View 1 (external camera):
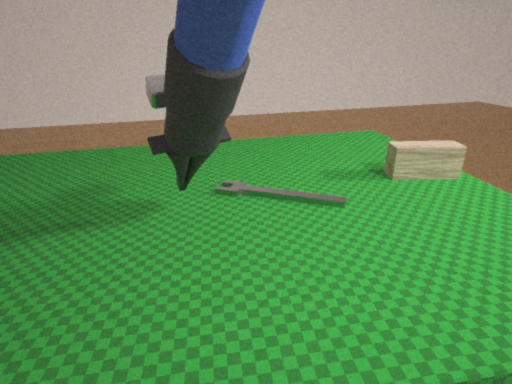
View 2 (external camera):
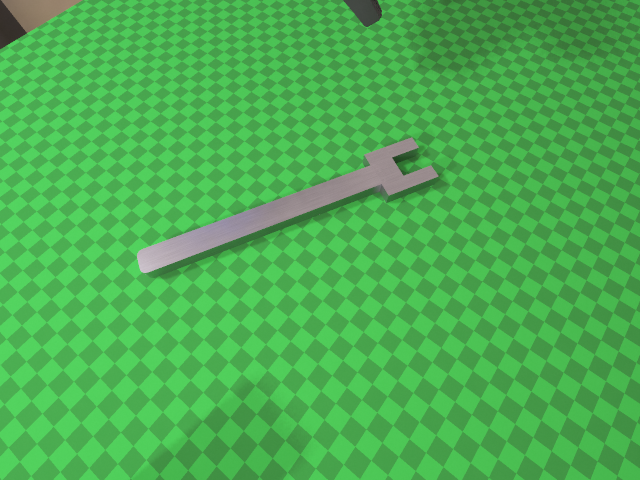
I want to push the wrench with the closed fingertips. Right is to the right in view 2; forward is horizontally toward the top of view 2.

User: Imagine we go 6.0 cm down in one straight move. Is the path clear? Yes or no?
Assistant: No
